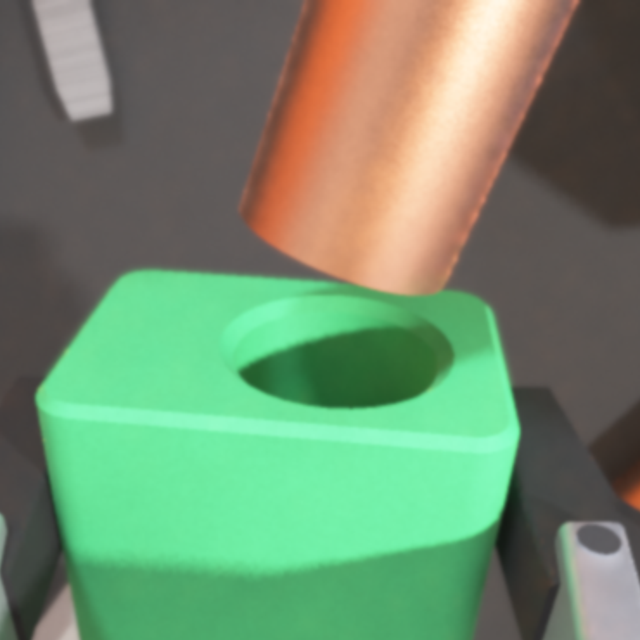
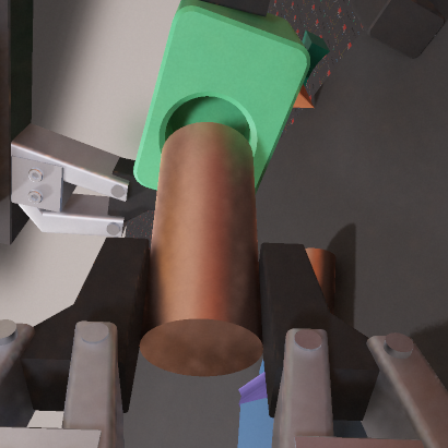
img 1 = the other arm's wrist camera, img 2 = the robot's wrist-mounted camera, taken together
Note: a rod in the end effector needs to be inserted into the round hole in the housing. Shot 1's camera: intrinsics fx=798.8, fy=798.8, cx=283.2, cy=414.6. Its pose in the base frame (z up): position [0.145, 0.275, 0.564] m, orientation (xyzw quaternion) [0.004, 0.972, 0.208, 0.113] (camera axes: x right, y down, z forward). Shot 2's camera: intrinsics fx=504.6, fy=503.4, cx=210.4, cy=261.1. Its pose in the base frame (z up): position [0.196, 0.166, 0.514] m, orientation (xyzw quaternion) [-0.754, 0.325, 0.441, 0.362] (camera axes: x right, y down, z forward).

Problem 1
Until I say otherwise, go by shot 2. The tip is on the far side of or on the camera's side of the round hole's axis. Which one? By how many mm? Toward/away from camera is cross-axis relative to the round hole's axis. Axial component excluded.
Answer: 0.0 mm
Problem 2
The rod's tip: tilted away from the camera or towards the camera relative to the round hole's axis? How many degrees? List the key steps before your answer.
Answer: If it were straight, the rod would be seen about 23° from end-on
It's seen about 41° from end-on
Its tail end leans 41 - 23 = 18° away from the camera, so its tip points towards the camera
So: Towards, 18°
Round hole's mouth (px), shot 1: (336, 345)
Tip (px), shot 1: (343, 242)
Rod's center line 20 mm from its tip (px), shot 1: (413, 62)
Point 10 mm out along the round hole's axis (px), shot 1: (341, 269)
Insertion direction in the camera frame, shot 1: [-0.02, 0.83, 0.55]
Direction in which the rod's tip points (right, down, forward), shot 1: [-0.33, 0.82, 0.48]
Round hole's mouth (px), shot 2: (207, 141)
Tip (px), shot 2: (207, 159)
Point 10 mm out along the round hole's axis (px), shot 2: (207, 155)
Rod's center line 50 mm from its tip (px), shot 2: (202, 319)
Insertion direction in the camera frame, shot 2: [0.01, -0.57, 0.82]
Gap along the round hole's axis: 13.3 mm
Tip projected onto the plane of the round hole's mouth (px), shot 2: (208, 141)
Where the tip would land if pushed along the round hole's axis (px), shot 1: (336, 345)
